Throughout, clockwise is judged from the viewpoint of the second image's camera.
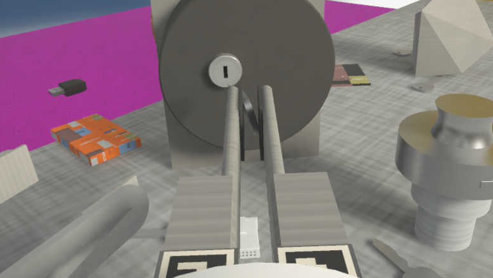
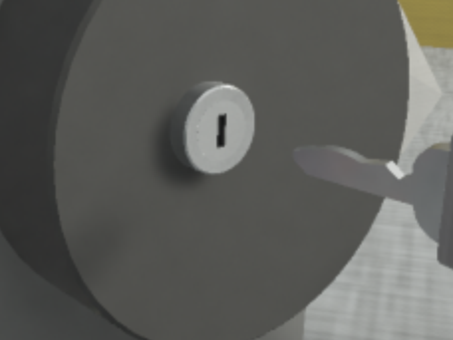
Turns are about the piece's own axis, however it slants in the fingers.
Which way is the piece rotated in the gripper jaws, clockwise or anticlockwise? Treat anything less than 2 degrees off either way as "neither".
Anticlockwise

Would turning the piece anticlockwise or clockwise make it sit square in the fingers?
Clockwise
